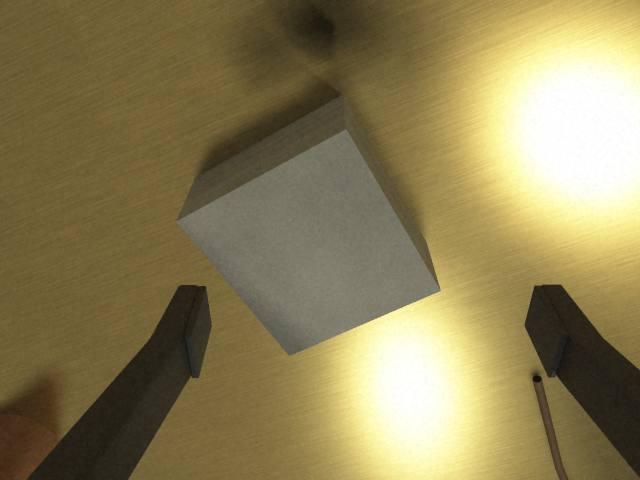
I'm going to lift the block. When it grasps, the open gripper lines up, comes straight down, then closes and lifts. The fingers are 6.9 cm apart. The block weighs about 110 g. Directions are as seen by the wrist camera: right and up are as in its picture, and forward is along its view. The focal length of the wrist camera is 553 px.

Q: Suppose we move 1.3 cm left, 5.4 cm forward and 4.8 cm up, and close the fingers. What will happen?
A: It slips out as the fingers close.

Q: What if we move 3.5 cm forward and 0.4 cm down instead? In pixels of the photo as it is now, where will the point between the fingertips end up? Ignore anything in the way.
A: [357, 304]

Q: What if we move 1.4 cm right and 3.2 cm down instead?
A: [434, 454]

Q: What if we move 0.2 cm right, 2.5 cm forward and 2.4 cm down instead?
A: [368, 386]
